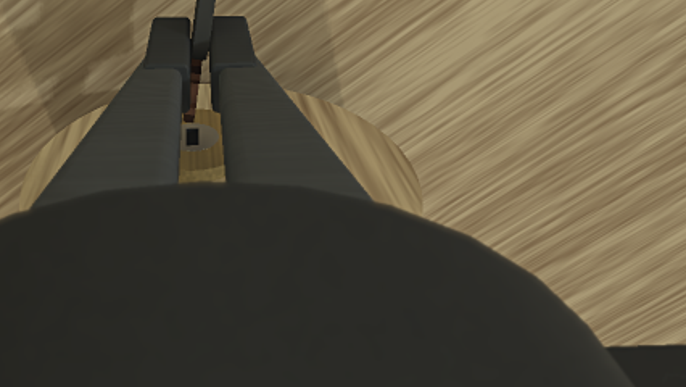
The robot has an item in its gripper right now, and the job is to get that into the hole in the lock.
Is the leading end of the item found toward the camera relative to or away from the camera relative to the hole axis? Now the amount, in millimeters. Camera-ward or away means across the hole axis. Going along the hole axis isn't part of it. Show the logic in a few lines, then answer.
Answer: Tip at [188, 120], hole at [192, 136]
Gap along the axis ≈ 3.0 mm
Pushed straight in, it lands at [188, 130]
Its miss has a component of 6.2 px away from the camera
Scale that way ≈ 1.95 px/mm
Offset = 6.2 / 1.95 = 3.2 mm
=> away, 3.2 mm

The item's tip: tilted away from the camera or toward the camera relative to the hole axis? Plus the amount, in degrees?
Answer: toward, 10 degrees

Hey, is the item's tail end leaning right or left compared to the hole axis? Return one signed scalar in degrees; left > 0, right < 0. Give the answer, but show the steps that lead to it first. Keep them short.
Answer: Tip at [188, 120]
30 mm back along its center line: [203, 10]
If it were straight, that would be at [185, 14]
The difference has a component of 18.5 px right
At about 3.94 px/mm, that's 18.5 / 3.94 = 4.7 mm
Its tail end leans asin(4.7 / 30) = 9° that way, so its tip points left
=> -9

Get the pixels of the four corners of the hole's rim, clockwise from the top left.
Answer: [185, 128], [198, 128], [199, 145], [185, 145]

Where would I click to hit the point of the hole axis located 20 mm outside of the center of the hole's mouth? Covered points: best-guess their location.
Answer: [190, 67]

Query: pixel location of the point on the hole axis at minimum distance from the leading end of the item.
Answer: [192, 126]
